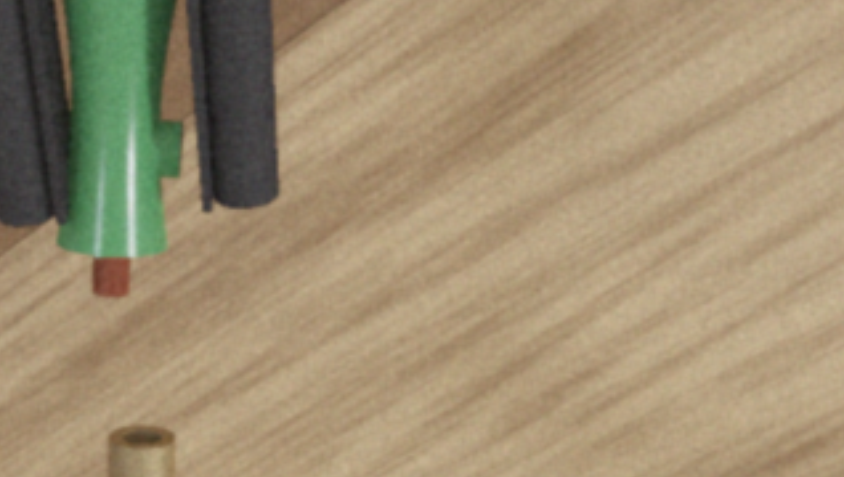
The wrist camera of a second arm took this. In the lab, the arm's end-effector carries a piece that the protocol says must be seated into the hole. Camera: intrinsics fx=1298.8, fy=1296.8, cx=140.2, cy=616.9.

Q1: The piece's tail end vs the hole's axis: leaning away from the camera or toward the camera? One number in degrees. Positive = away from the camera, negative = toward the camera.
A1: 0
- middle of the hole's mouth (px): (142, 436)
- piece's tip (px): (110, 293)
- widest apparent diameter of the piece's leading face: 38 px
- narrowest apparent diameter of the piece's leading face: 10 px
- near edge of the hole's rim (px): (142, 444)
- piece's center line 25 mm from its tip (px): (118, 30)
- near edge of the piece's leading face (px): (110, 298)
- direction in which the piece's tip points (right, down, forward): [-0.04, 0.88, 0.48]
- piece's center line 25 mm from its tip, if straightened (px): (110, 29)
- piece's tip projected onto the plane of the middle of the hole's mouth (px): (110, 436)
